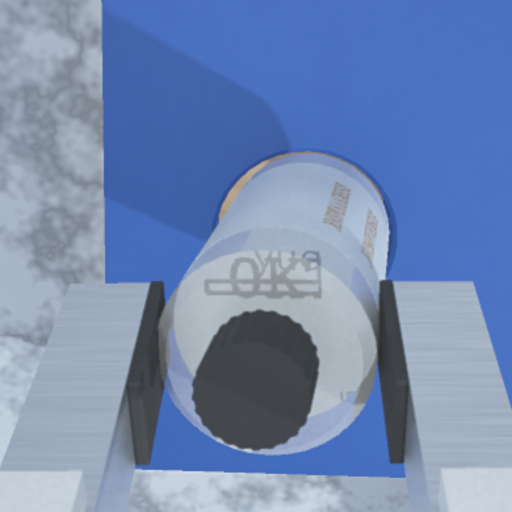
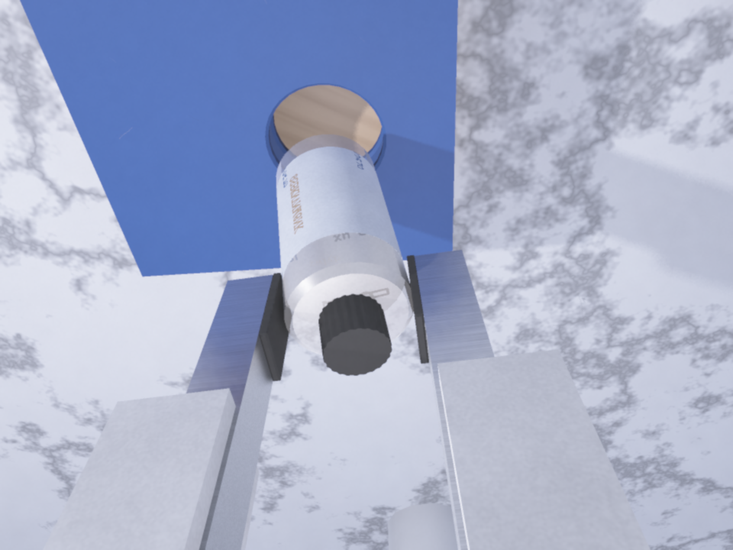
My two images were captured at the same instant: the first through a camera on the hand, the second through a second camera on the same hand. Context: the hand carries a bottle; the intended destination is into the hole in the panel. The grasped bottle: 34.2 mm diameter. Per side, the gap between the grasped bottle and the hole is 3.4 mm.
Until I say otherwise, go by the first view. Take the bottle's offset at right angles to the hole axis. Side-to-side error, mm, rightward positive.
1.5 mm
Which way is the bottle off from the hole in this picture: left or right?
right
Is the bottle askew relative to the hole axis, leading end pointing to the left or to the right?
Right
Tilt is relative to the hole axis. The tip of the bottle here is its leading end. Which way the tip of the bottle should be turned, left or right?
It should be turned to the left.
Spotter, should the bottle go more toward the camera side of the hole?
No
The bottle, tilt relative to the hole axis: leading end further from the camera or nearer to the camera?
Further
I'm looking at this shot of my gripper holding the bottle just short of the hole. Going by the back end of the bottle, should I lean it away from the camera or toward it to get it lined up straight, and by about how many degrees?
Away from the camera, 2°
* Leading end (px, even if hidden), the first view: (310,229)
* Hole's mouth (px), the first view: (304,240)
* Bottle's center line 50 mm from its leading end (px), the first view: (280,313)
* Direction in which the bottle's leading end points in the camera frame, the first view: [0.11, -0.35, 0.93]
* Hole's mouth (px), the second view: (326,141)
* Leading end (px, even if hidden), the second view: (325,176)
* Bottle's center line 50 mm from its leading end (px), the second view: (342,268)
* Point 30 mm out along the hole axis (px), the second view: (321,187)
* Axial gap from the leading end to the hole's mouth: 12.6 mm
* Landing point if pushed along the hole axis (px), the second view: (327,158)
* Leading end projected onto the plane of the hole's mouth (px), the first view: (307,212)
